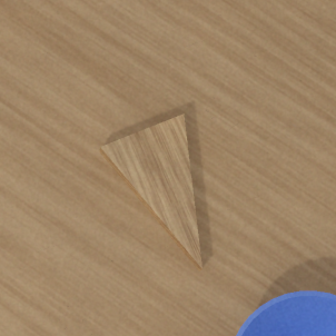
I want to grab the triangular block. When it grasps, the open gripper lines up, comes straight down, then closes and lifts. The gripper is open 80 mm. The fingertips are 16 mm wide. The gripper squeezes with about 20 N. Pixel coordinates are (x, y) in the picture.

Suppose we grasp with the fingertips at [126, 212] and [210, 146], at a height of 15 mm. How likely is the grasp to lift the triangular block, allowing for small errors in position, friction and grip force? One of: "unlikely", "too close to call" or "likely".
too close to call
